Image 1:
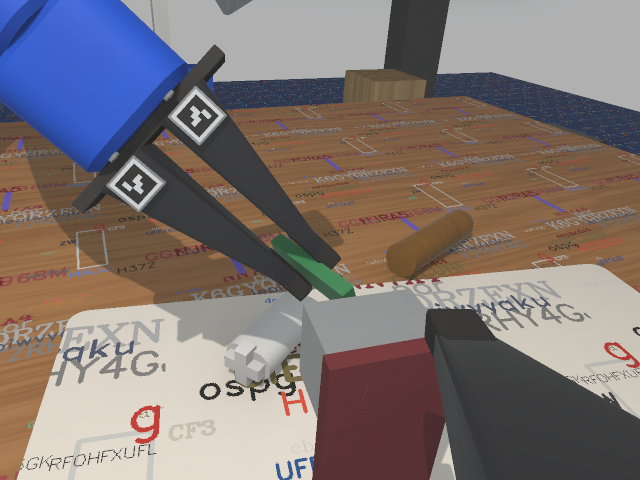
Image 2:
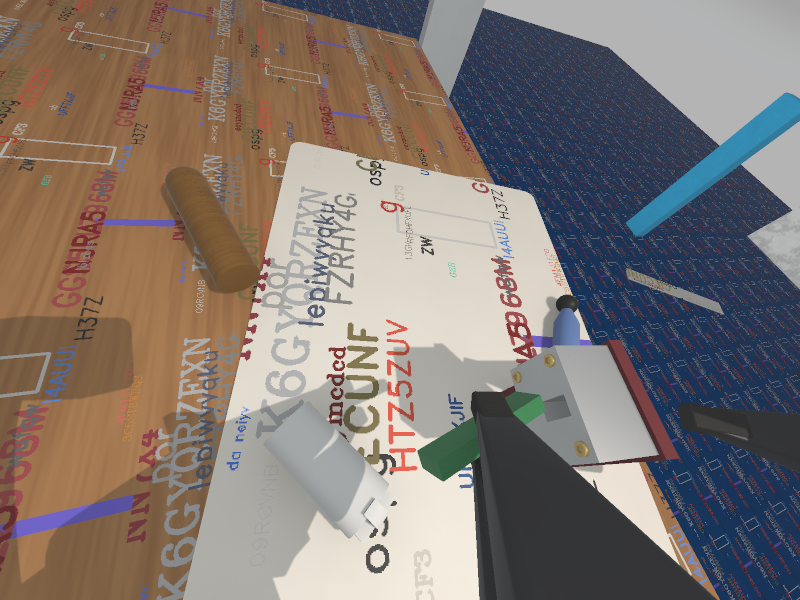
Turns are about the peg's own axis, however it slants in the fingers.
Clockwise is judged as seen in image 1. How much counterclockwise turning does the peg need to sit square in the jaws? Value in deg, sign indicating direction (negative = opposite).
22
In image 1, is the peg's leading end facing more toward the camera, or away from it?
Toward
